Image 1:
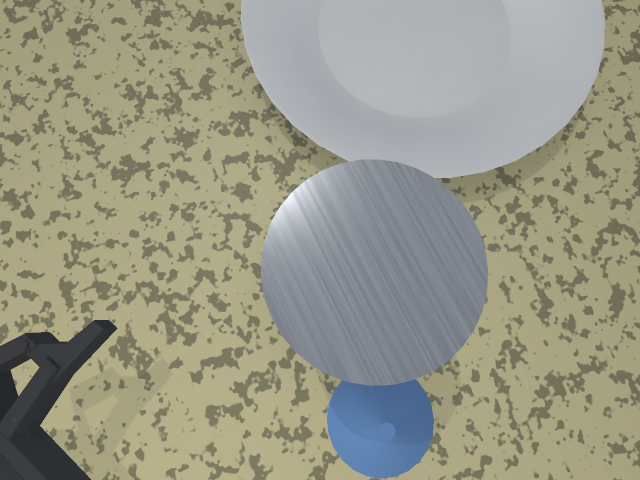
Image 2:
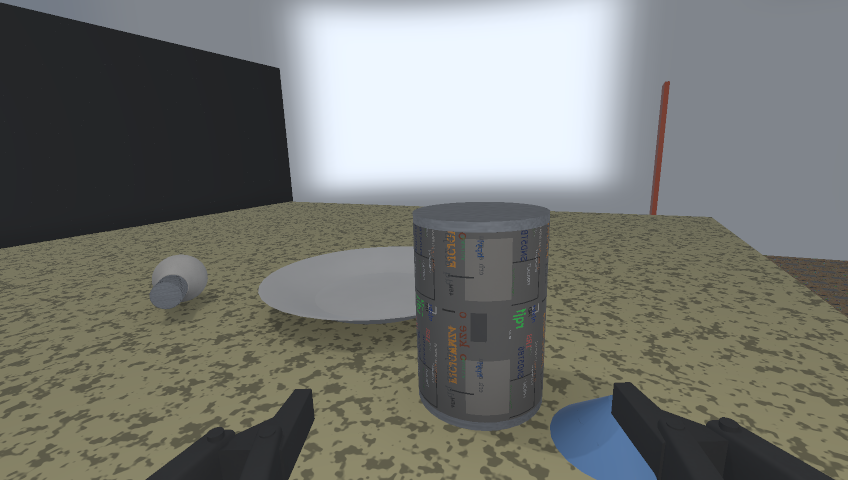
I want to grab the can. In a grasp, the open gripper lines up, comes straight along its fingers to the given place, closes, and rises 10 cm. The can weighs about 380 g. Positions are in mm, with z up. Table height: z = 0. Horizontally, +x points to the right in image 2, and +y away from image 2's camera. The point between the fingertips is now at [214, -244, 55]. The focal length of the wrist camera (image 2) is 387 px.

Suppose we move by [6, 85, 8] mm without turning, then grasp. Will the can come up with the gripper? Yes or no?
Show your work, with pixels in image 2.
Open fingertips: [363, 296] and [552, 292]
Their height above the table: 63 mm
Way in: clear.
The fingers overlap it by 32 mm from their tips.
Width at the pads: 72 mm
Once gripped, the pads press on it about 10° from head-on.
Weight: about 380 g
Center of mass: [479, 304]
The pads can hold that.
Answer: Yes

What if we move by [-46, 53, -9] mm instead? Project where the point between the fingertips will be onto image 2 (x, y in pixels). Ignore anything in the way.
[357, 352]

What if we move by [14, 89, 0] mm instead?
[471, 304]
